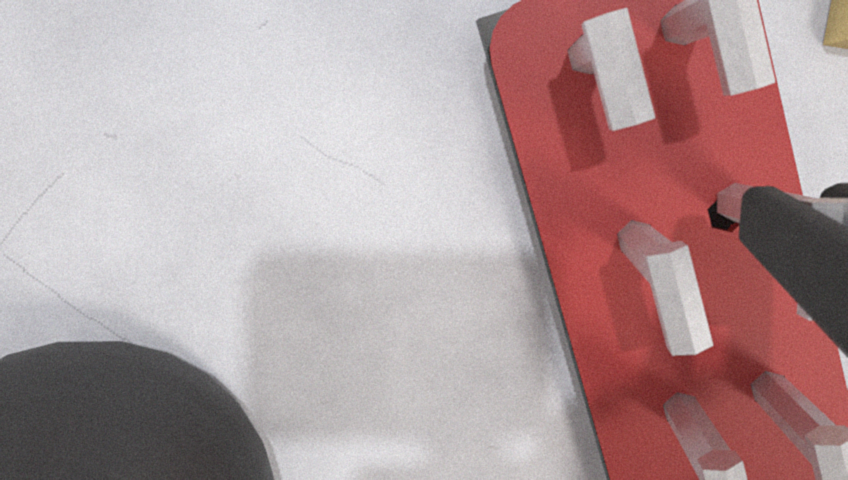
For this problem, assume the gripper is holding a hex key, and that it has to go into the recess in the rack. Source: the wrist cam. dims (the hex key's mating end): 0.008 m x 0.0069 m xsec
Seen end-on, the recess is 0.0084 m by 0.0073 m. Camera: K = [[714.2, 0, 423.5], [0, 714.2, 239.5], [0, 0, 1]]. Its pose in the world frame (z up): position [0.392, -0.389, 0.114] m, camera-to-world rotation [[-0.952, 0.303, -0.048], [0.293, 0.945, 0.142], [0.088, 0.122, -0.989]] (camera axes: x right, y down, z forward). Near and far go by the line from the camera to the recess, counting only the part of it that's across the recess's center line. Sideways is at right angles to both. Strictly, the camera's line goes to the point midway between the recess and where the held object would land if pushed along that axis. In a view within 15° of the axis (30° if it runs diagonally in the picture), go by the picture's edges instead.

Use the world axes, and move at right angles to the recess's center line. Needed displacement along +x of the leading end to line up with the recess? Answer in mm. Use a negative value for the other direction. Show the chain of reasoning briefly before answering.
Move down in the image ≈ 2.8 mm, along [0.63, 0.77, -0.13]
Move farther from the camera ≈ 0.0 mm, along [-0.75, 0.64, 0.15]
x: 2.8 × 0.63 + 0.0 × -0.75 = 1.8 mm
Answer: +1.8

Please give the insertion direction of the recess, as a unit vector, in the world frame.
[-0.20, 0.00, -0.98]

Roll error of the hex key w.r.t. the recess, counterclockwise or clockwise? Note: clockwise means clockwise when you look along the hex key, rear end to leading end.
Clockwise

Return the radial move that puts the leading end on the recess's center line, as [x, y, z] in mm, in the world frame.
[1.7, 2.2, -0.4]
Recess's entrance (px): [726, 213]
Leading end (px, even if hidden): [733, 201]
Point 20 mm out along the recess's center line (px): [761, 229]
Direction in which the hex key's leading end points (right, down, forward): [0.07, -0.15, 0.99]
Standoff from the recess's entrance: 0.3 mm
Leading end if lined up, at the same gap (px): [727, 214]
